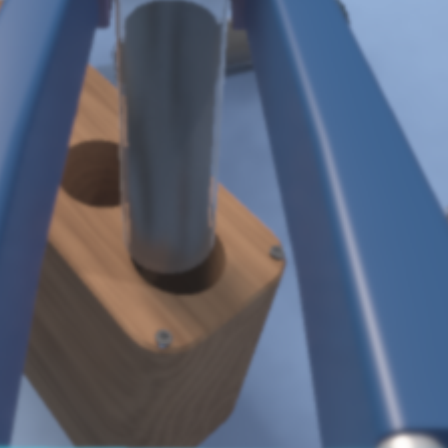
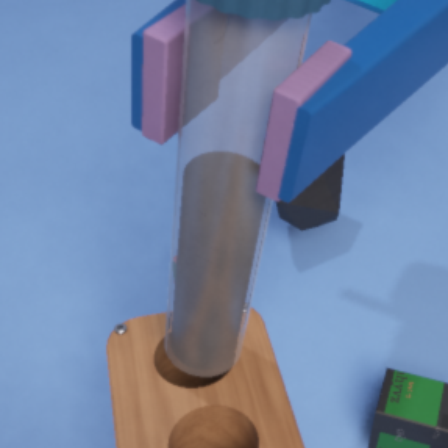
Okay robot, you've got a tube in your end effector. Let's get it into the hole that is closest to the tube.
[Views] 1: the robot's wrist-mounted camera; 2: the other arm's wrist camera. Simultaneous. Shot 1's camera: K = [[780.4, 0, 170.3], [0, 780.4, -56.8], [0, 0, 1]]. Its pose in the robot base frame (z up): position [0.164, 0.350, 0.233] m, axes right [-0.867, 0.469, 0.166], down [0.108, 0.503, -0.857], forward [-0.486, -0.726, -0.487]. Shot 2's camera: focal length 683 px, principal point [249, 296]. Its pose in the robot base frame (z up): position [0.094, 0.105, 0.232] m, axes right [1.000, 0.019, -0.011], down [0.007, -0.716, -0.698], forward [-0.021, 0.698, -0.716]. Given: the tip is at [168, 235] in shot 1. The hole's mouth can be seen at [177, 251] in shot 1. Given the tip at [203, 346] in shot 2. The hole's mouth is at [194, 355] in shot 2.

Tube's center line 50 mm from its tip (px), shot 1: [170, 86]
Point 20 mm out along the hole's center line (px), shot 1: [191, 198]
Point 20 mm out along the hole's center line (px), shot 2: [190, 312]
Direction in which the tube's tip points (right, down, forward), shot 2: [-0.13, 0.64, 0.75]
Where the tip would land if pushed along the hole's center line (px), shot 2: [204, 358]
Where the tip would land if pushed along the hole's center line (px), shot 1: [164, 251]
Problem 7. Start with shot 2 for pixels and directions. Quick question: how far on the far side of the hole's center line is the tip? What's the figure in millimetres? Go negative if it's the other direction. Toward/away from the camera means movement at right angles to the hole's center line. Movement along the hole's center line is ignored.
-1.7
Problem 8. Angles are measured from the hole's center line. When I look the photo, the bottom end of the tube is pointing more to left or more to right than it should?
left
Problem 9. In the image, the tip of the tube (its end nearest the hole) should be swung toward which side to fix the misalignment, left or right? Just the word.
right
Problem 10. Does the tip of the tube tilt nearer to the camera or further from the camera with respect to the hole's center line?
Further
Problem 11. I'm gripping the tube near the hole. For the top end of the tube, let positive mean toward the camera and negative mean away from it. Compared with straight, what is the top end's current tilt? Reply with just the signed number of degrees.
4.9
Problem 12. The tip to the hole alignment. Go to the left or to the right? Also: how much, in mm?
Left, 2.9 mm
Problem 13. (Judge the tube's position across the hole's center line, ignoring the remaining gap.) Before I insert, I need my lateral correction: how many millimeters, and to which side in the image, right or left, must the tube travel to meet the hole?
2.9 mm, left
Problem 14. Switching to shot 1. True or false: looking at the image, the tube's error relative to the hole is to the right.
False
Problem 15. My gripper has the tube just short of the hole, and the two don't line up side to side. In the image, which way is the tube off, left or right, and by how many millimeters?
Left, 3.3 mm
